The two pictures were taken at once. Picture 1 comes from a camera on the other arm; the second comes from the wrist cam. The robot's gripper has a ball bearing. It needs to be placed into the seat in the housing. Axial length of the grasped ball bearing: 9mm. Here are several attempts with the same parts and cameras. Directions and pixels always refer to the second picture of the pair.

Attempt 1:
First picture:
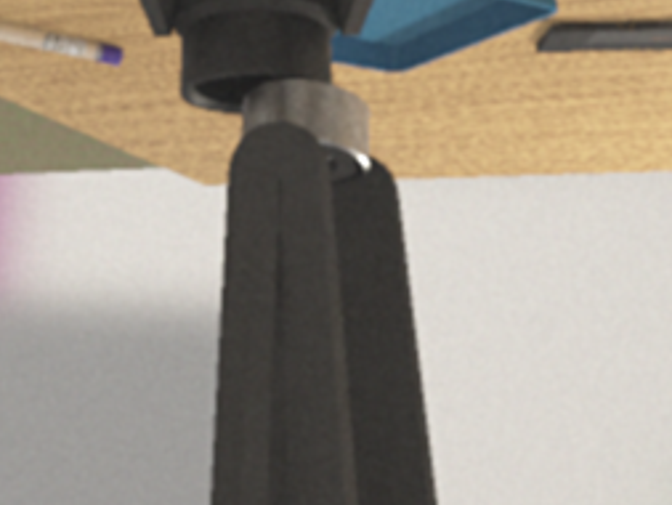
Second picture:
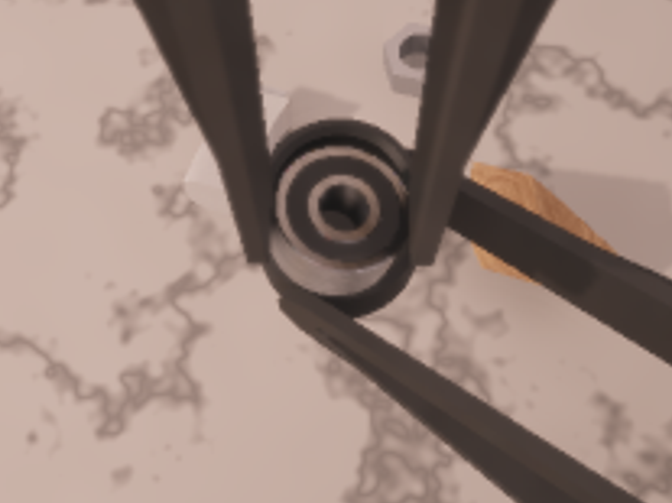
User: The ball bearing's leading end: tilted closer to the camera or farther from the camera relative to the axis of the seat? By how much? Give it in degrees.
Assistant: 1° closer
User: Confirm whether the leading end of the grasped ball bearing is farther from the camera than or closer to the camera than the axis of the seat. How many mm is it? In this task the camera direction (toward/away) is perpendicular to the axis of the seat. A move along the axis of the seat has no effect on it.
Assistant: 9 mm closer

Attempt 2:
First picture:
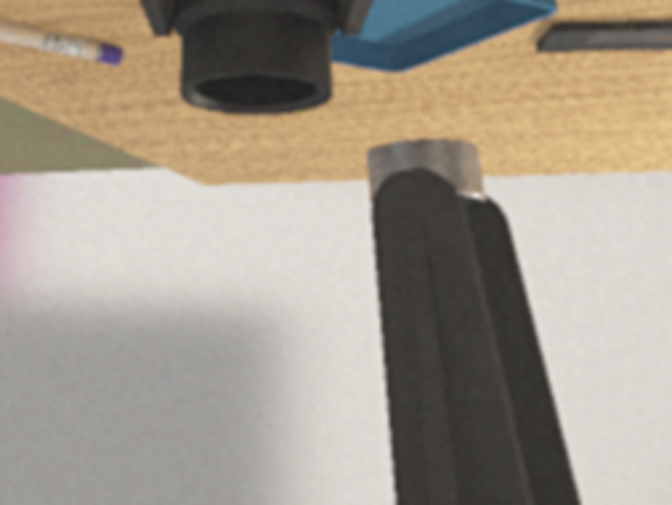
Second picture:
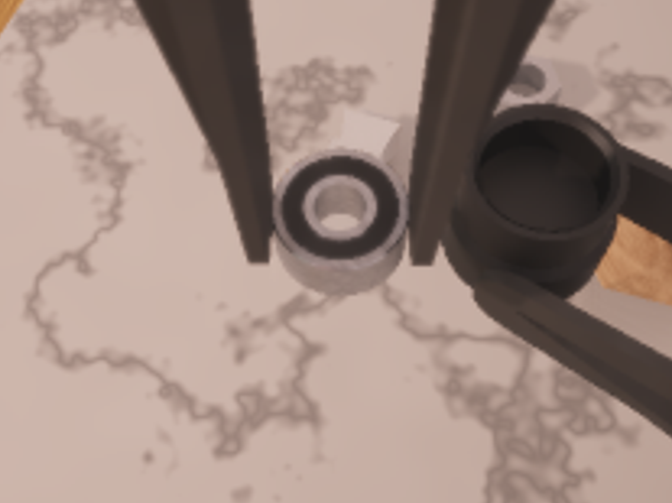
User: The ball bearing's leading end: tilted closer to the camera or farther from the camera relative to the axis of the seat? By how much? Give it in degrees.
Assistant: 1° farther
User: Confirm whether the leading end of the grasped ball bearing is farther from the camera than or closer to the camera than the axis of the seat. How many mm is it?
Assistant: 21 mm closer
